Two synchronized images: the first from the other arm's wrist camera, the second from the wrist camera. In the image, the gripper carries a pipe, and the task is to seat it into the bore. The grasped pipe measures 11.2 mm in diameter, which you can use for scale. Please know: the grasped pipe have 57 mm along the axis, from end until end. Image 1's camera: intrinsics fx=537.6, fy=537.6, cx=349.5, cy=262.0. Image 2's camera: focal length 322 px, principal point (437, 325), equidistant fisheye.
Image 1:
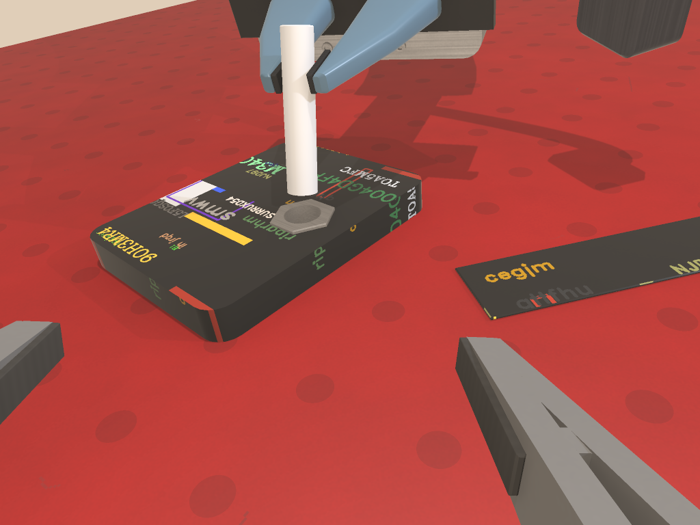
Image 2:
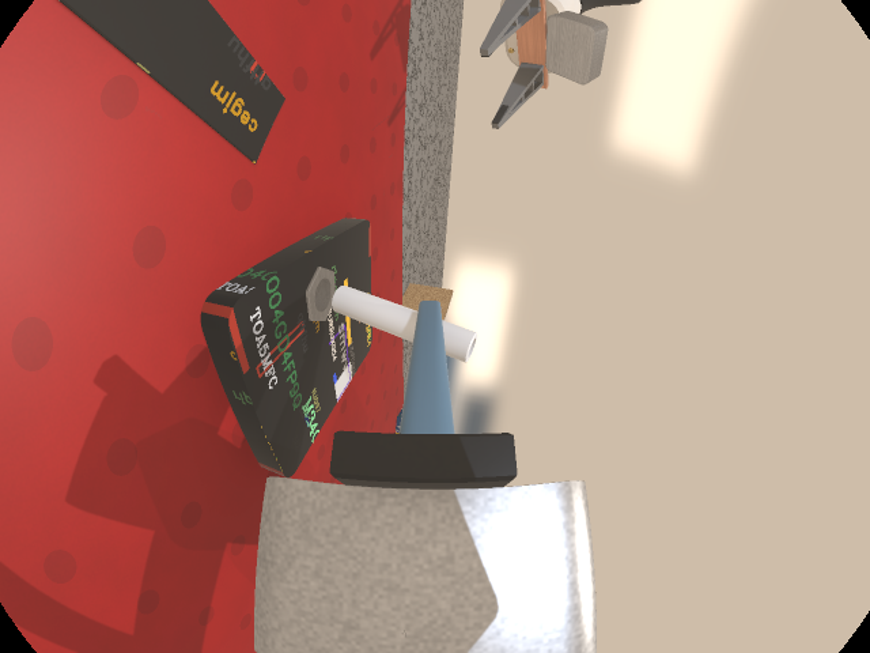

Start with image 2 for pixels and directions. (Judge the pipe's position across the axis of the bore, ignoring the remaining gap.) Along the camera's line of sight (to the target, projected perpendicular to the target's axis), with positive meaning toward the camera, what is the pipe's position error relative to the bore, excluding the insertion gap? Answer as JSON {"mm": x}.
{"mm": 1.5}
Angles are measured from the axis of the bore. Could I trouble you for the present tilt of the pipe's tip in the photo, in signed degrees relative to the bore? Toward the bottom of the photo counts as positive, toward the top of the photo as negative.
-9°
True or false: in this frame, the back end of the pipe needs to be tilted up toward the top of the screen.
True
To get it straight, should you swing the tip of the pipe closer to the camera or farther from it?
closer
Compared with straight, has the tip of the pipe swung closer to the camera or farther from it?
farther
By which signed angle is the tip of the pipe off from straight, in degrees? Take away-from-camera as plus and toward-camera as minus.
+9°
